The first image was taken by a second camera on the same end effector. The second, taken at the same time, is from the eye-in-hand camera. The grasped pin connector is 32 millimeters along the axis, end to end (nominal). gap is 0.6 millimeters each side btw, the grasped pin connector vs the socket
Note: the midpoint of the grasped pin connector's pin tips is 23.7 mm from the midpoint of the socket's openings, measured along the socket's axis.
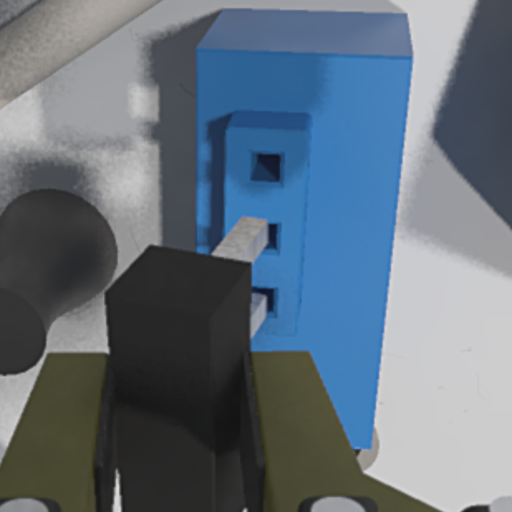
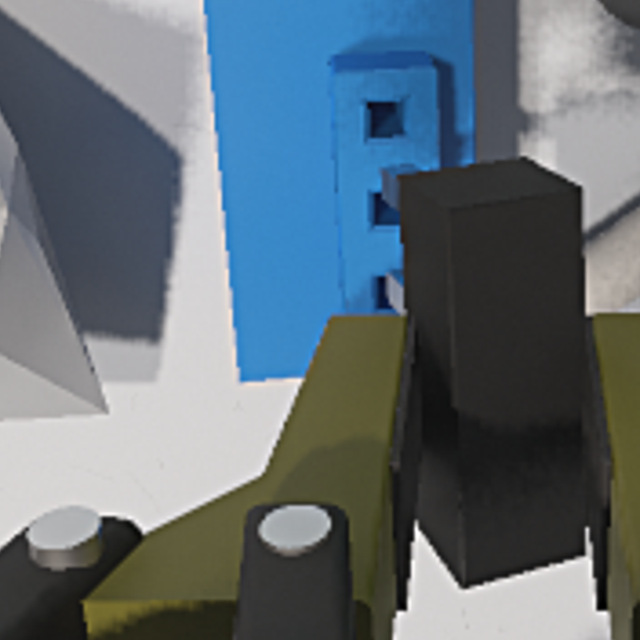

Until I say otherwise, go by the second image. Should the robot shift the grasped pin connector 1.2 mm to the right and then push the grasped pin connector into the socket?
Not yet. Swing the grasped pin connector's rear end 13.3 deg to the left, pivoting on its leading end. Then make that move, and guide it straight in.
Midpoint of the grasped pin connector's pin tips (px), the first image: (253, 303)
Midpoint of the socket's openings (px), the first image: (262, 237)
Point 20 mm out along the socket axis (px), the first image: (248, 292)
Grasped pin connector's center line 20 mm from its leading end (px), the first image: (202, 380)
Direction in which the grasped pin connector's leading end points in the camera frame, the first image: [0.40, -0.48, 0.78]
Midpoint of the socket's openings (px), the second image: (391, 210)
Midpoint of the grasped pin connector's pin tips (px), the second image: (402, 283)
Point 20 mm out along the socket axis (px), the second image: (409, 269)
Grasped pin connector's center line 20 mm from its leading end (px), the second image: (469, 346)
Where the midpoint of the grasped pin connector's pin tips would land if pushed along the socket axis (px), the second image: (382, 211)
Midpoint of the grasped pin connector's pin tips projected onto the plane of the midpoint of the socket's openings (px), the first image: (269, 237)
